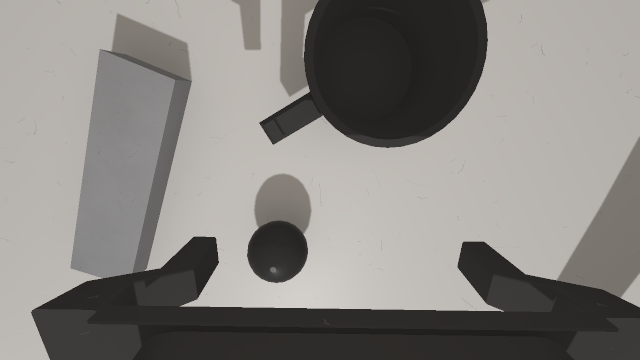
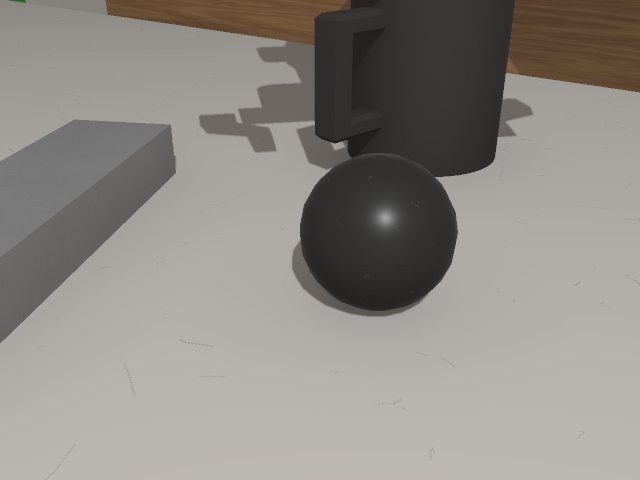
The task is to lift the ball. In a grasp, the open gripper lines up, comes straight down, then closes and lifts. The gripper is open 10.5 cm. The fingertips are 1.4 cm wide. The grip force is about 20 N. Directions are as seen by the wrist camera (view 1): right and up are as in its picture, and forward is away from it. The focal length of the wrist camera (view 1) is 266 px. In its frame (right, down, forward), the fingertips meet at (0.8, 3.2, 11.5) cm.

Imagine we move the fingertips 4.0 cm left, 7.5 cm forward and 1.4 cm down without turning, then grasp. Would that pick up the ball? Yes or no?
Yes
